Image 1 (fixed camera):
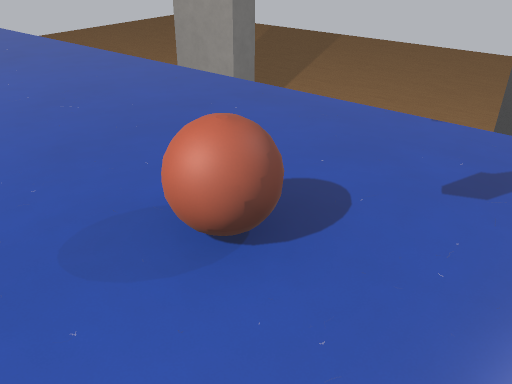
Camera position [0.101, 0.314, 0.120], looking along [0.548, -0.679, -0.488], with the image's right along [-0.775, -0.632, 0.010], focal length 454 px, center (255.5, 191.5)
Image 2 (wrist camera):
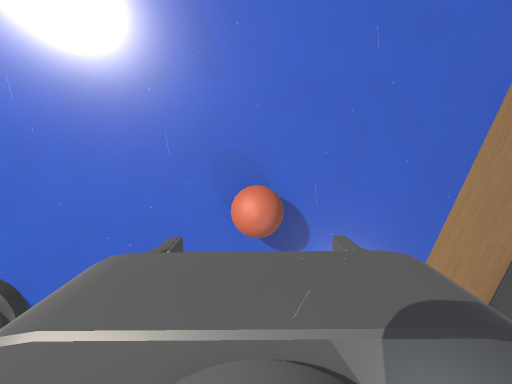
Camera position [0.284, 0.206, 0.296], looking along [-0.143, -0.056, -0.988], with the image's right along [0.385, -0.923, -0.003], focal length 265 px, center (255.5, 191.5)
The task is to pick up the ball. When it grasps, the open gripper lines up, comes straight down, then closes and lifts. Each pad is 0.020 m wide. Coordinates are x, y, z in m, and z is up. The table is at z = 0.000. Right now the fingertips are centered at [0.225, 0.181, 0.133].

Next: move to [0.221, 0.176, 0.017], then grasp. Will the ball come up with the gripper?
Yes
